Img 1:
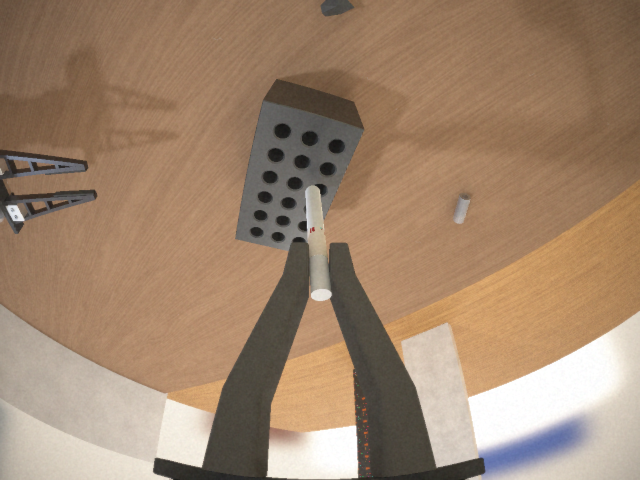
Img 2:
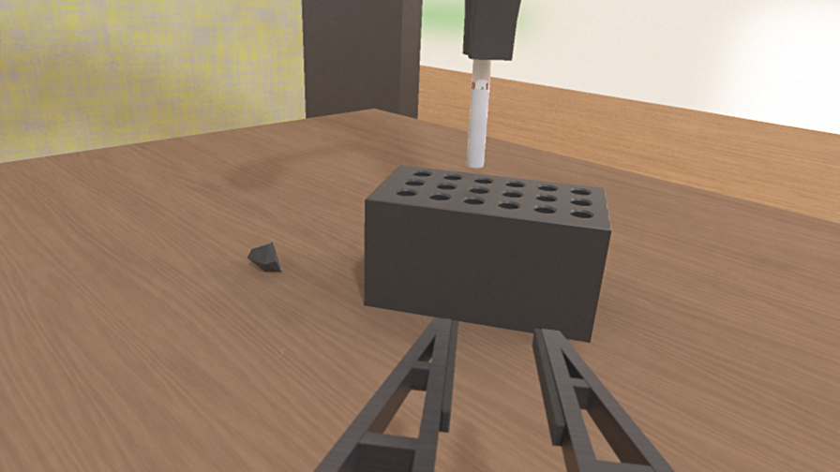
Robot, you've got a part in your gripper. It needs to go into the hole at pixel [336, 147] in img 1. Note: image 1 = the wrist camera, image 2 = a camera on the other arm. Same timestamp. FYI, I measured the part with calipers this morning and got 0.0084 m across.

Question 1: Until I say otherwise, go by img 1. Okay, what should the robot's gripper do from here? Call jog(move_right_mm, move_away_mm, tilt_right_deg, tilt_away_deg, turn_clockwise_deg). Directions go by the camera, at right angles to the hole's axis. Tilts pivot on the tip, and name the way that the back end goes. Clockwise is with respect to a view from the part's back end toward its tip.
jog(14.5, -23.7, -4, 0, 0)
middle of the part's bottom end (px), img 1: (312, 190)
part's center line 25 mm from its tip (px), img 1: (314, 218)
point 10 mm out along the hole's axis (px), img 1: (337, 155)
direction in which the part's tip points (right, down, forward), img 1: [-0.06, -0.71, 0.70]
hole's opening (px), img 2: (422, 173)
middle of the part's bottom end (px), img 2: (474, 166)
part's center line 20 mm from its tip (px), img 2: (477, 124)
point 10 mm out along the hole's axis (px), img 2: (422, 154)
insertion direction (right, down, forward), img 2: [-0.04, 0.92, 0.40]
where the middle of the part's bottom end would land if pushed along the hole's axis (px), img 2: (473, 182)
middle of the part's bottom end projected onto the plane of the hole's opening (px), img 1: (312, 183)
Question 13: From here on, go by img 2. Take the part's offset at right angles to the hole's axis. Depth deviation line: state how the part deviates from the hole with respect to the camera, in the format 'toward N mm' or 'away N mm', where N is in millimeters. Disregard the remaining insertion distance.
toward 10 mm
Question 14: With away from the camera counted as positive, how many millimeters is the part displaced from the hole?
-10 mm
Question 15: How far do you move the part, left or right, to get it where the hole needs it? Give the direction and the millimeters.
26 mm left
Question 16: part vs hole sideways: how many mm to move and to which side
26 mm, left
